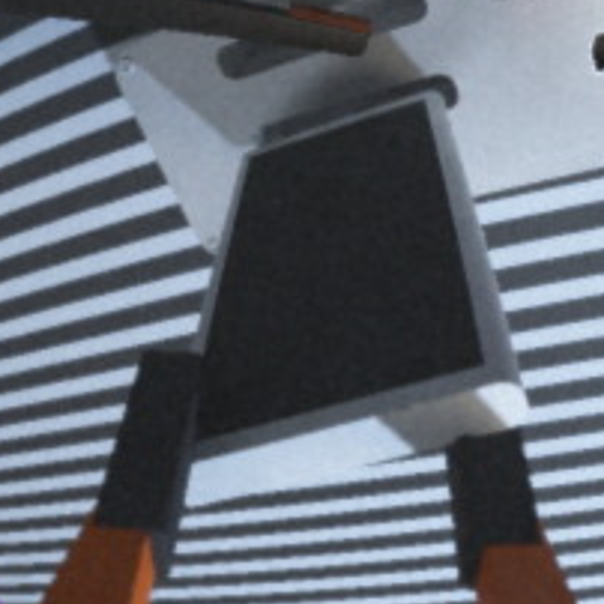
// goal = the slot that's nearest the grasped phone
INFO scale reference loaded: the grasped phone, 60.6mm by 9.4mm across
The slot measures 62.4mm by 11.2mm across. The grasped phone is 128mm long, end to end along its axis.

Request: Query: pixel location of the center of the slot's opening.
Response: x=352, y=117

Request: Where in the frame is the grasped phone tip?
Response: x=341, y=135

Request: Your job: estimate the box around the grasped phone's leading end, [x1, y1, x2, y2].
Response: [240, 92, 446, 178]

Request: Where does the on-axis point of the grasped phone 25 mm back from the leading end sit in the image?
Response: x=341, y=171

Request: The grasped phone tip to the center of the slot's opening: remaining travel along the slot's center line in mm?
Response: 5.8 mm

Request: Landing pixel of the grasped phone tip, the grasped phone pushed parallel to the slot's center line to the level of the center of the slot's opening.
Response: x=345, y=127

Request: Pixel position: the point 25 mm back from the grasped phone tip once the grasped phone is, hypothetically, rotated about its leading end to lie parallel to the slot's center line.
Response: x=325, y=172

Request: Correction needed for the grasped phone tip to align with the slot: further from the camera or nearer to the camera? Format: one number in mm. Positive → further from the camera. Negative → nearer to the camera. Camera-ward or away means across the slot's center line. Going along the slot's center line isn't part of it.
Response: -3.9

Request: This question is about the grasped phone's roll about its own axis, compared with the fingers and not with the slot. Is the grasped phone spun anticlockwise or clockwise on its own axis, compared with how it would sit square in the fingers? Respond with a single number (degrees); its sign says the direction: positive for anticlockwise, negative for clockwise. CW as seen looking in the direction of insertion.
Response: 22.3

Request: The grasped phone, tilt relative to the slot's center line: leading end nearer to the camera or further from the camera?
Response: further

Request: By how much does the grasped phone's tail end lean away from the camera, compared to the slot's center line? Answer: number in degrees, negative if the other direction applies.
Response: -4.3

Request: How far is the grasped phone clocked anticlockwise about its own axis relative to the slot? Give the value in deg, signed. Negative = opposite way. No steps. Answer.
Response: -1.0

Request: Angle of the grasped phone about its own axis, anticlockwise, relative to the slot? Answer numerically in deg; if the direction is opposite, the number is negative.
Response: -1.0
